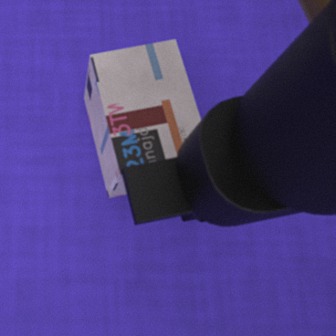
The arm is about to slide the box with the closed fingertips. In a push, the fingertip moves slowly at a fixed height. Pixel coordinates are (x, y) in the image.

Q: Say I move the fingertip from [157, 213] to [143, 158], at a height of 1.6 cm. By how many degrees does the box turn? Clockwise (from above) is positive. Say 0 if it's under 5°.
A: 0
